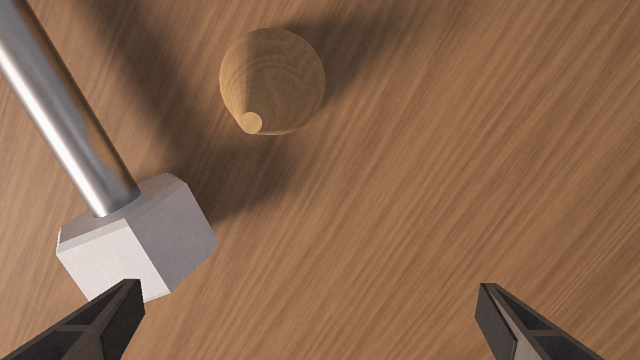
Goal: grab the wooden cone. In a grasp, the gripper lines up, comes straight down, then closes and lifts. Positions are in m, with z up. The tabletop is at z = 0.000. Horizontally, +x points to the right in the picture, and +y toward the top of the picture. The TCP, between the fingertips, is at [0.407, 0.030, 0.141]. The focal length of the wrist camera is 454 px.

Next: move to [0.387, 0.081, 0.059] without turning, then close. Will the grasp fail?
Yes.

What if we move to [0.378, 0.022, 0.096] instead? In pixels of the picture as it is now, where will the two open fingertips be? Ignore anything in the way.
[106, 235] and [342, 238]

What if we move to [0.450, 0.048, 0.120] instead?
[326, 190] and [621, 194]
